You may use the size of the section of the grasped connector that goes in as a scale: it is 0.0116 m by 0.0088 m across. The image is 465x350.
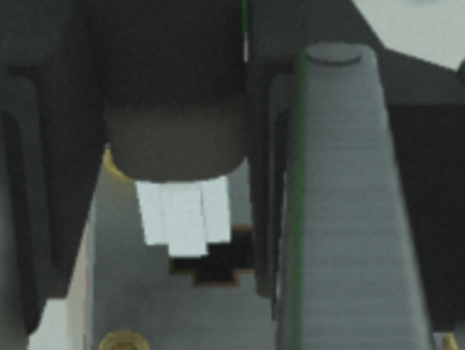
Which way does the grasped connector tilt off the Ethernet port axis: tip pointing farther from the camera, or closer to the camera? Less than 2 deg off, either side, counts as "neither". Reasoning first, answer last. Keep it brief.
If it were straight, the grasped connector would be seen about 34° from end-on
It's seen about 40° from end-on
Its rear end leans 40 - 34 = 6° farther from the camera, so its tip points closer to the camera
Answer: closer
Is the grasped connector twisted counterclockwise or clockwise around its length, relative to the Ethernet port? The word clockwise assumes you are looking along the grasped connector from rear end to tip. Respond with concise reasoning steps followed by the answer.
Across its tip, its midline runs from [148, 227] to [230, 223]
Matched to the Ethernet port, that would run from [148, 228] to [230, 221]
So it's rolled about 4° clockwise
Answer: clockwise
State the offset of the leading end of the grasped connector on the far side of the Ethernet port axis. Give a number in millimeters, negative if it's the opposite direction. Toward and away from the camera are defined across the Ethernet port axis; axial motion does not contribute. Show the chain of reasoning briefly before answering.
Tip at [189, 225], Ethernet port at [213, 249]
Gap along the axis ≈ 9.9 mm
Pushed straight in, it lands at [186, 262]
Its miss has a component of 16.2 px closer to the camera
Scale that way ≈ 5.76 px/mm
Offset = 16.2 / 5.76 = 2.8 mm
Answer: -2.8
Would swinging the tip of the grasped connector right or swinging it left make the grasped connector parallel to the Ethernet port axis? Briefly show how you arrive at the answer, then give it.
Tip at [189, 225]
30 mm back along its center line: [169, 62]
If it were straight, that would be at [199, 80]
The difference has a component of 32.3 px left
At about 8.47 px/mm, that's 32.3 / 8.47 = 3.8 mm
Its rear end leans asin(3.8 / 30) = 7° that way, so its tip points right
Answer: left
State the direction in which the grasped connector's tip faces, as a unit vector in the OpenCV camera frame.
[0.06, 0.75, 0.66]
